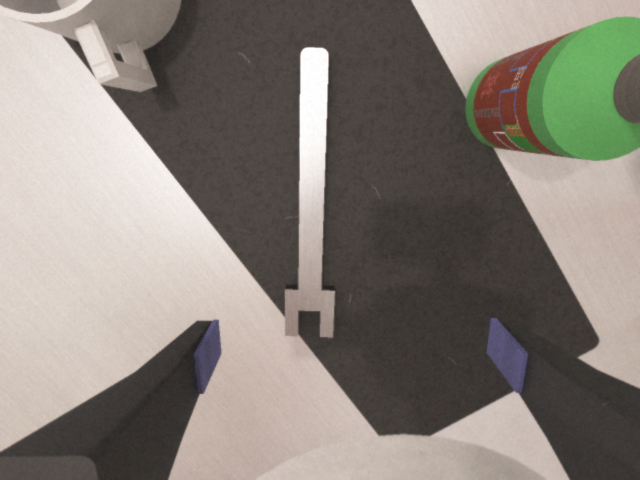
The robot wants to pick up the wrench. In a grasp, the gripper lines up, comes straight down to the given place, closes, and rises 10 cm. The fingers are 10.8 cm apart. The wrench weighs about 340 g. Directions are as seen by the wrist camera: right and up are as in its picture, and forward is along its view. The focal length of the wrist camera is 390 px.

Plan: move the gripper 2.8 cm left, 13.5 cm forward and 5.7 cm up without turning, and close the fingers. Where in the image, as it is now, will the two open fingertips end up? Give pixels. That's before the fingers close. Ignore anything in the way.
[229, 216] and [373, 215]

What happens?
It's held firmly, and lifts cleanly.
